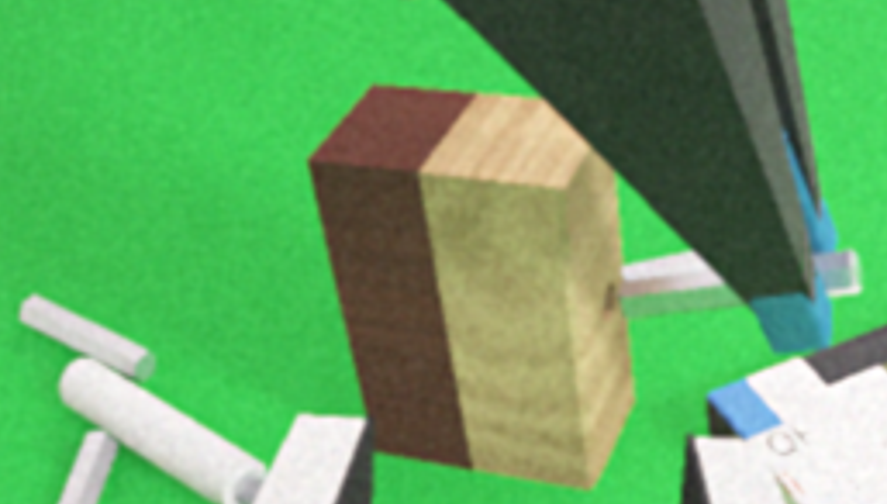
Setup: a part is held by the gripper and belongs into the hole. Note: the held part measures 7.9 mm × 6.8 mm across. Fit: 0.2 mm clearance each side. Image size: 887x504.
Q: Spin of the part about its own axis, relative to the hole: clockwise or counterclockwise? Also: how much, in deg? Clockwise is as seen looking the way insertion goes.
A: Hard to tell from this view: somewhere between 1° counterclockwise and 39° counterclockwise. A closer look or another angle would help.
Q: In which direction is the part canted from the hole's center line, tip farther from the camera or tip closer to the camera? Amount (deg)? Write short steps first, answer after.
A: If it were straight, the part would be seen about 74° from end-on
It's seen about 69° from end-on
Its rear end leans 74 - 69 = 5° closer to the camera, so its tip points farther from the camera
Final answer: Farther, 5°
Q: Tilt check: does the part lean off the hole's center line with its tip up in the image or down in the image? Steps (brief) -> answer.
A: Tip at (624, 301)
30 mm back along its center line: (782, 280)
If it were straight, that would be at (784, 323)
The difference has a component of 42.0 px up in the image
At about 5.64 px/mm, that's 42.0 / 5.64 = 7.4 mm
Its rear end leans asin(7.4 / 30) = 14° that way, so its tip points down in the image
Final answer: Down
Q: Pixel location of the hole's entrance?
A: (609, 302)
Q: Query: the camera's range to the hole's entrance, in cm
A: 27.0 cm
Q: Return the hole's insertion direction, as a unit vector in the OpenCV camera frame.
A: [-0.95, -0.14, 0.29]
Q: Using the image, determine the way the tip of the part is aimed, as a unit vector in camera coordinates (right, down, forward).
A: [-0.92, 0.11, 0.38]
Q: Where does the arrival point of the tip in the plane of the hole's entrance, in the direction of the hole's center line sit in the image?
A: (609, 299)
